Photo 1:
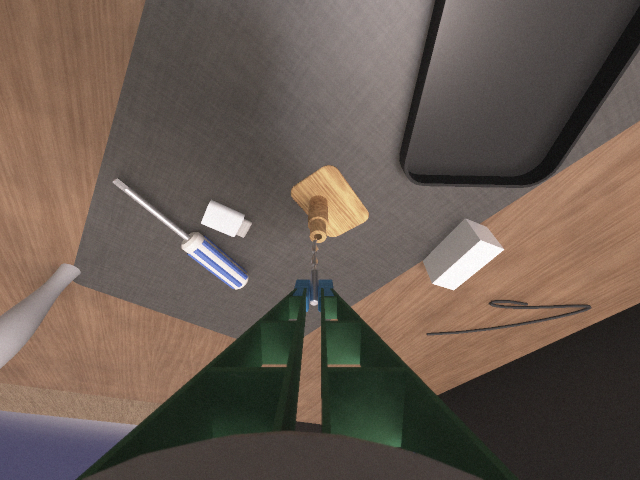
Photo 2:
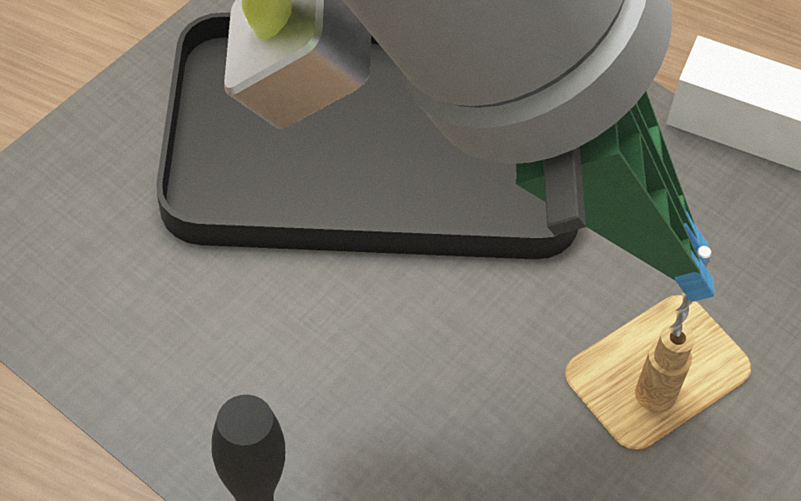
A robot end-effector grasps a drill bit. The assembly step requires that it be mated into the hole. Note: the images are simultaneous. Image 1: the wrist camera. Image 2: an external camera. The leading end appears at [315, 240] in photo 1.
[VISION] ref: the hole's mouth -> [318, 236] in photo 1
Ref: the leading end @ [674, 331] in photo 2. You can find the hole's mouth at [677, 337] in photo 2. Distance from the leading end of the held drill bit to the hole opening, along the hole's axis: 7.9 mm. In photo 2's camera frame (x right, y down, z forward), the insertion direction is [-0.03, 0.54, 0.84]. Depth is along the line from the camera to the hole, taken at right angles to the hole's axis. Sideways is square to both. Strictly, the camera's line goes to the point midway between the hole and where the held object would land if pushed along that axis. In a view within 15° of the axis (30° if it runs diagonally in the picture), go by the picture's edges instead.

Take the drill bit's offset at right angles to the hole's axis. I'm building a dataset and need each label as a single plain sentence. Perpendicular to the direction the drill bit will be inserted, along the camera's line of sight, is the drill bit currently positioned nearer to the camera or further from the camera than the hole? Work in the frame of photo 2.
It is positioned nearer to the camera.
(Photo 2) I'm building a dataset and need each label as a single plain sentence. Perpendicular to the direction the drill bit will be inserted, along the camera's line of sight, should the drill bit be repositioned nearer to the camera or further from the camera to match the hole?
It should be repositioned further from the camera.
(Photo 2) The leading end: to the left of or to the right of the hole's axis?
Left
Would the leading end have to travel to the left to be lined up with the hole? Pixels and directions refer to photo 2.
No
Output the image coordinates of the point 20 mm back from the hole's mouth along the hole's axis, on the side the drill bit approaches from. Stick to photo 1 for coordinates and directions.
[317, 254]
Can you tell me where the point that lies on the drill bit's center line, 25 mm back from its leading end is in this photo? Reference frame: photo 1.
[314, 265]
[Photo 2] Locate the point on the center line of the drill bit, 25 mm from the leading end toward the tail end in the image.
[687, 297]
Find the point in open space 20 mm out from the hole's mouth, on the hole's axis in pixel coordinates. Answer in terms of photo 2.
[688, 311]
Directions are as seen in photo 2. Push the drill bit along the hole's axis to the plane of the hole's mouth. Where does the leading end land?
[670, 342]
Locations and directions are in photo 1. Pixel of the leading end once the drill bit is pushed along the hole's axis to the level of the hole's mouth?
[315, 233]
